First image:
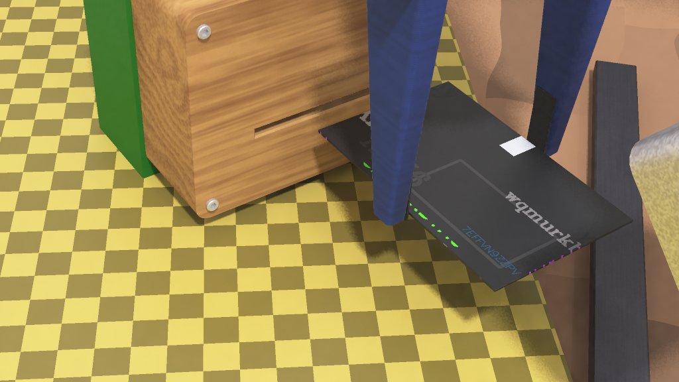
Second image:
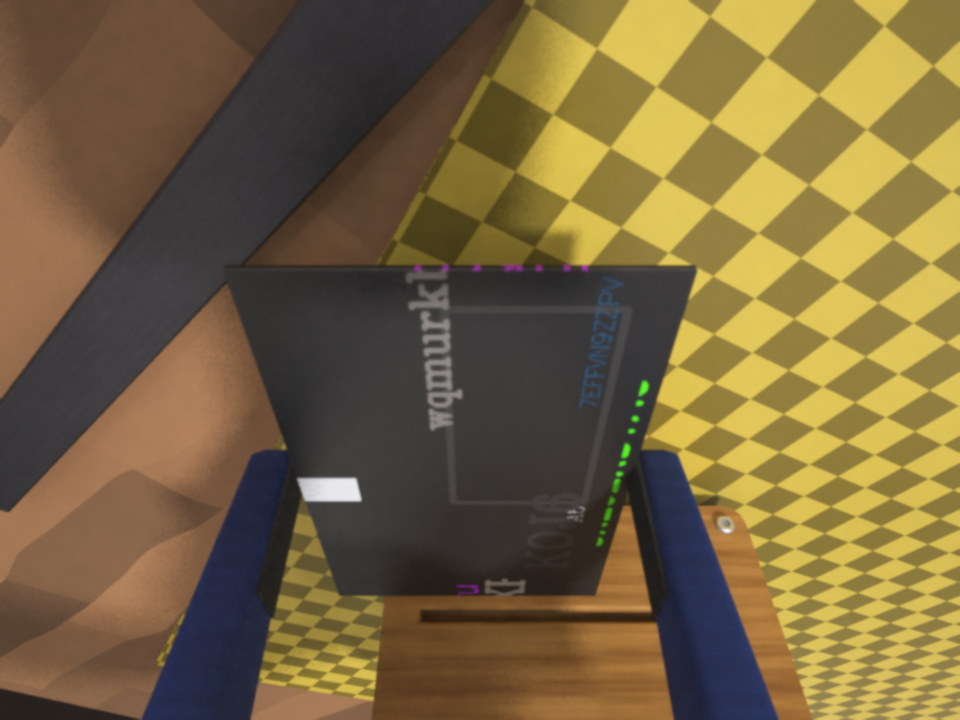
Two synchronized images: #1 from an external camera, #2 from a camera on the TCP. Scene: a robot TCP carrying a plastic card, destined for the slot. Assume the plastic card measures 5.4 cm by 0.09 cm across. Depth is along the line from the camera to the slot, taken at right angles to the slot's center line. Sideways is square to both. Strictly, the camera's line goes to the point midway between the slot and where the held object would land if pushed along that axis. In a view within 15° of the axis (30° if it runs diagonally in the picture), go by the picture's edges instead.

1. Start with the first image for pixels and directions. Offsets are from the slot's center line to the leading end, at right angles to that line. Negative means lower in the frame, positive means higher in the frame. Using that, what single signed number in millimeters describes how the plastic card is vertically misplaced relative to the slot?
+12.4 mm

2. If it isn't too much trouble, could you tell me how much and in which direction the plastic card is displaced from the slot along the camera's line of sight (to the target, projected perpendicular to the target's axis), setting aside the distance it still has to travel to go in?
12.3 mm away from the camera

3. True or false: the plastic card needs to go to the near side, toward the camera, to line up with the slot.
True

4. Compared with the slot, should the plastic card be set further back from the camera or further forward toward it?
Further forward
